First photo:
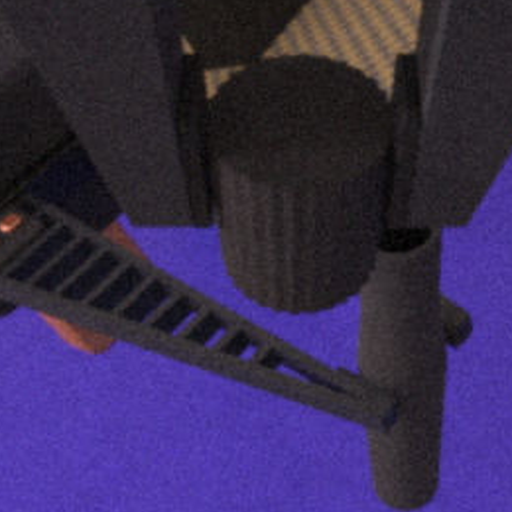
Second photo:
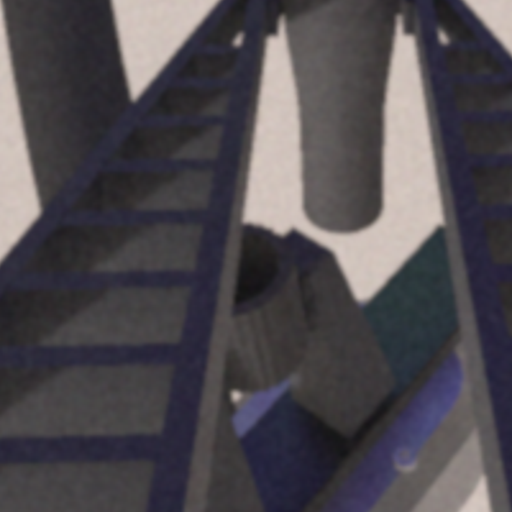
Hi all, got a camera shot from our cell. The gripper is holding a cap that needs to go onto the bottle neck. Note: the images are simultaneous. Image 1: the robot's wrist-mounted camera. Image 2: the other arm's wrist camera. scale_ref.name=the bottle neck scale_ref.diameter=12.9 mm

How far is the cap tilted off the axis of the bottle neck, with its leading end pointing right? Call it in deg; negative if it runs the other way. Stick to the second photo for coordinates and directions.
-6

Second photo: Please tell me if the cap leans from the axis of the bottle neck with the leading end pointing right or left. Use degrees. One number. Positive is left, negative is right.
6

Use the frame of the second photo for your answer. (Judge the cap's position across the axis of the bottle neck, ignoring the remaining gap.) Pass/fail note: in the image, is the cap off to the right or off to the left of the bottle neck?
Off to the left

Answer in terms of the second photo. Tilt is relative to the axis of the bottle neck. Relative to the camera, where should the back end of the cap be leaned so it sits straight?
Toward the camera

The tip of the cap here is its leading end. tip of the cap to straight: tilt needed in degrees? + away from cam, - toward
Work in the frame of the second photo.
+5°
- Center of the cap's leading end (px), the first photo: (299, 250)
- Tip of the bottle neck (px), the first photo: (397, 223)
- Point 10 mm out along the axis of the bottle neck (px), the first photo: (395, 175)
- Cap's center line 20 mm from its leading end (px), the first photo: (299, 127)
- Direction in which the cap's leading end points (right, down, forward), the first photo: [0.00, 0.49, 0.87]
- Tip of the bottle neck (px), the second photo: (343, 206)
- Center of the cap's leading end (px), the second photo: (234, 267)
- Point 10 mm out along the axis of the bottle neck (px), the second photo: (343, 251)
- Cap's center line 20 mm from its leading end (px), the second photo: (253, 340)
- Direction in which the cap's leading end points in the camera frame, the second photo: [-0.09, -0.78, -0.62]
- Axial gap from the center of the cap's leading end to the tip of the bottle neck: 12.0 mm
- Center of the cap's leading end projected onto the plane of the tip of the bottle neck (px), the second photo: (230, 213)
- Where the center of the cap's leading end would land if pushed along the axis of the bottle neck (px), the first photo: (310, 303)
